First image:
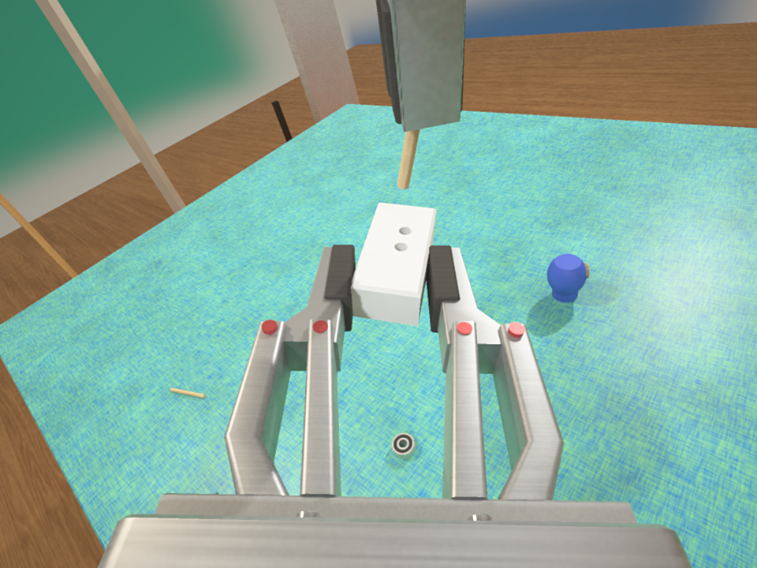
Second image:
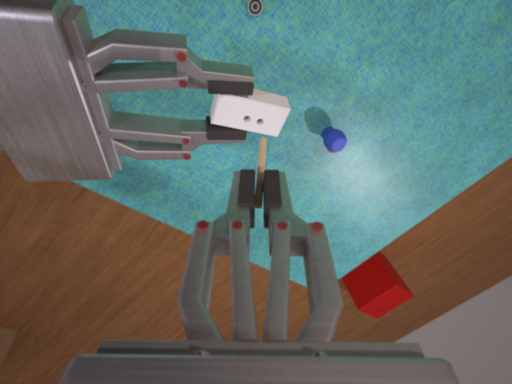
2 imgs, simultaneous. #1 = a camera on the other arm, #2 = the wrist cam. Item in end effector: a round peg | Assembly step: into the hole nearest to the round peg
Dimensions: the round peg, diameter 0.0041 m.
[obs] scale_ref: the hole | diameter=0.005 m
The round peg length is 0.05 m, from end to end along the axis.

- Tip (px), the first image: x=403, y=185
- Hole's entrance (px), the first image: x=405, y=230
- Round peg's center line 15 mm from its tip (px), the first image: x=409, y=149
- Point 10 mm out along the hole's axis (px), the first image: x=406, y=209
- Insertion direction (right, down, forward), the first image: [0.02, 0.69, 0.72]
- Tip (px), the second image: x=263, y=139
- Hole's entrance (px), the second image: x=260, y=121
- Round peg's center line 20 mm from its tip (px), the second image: x=261, y=163
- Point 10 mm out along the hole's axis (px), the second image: x=262, y=130
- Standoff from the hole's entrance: 21 mm
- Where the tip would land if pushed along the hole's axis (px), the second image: x=259, y=120
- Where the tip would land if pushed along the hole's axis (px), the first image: x=401, y=232
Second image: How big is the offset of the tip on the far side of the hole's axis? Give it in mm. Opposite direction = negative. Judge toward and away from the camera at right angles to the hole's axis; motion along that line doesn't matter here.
-2
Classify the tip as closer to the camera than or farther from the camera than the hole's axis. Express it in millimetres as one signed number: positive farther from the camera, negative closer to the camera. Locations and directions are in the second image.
-2
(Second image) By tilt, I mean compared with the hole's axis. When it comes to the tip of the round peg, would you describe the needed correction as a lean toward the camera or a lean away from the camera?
Away
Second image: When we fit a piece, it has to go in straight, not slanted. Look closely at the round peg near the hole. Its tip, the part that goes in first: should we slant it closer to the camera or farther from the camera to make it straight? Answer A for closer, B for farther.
B
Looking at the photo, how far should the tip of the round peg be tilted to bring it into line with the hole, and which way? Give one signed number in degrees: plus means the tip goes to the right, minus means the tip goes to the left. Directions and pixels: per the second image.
-11.4°
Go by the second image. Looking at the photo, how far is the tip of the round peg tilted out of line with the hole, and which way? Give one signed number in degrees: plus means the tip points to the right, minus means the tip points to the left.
11.4°
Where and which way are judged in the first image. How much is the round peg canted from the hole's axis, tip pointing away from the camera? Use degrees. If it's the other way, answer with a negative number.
9.8
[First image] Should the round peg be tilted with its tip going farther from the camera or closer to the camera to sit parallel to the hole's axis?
Closer
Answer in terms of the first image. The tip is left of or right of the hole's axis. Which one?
Left
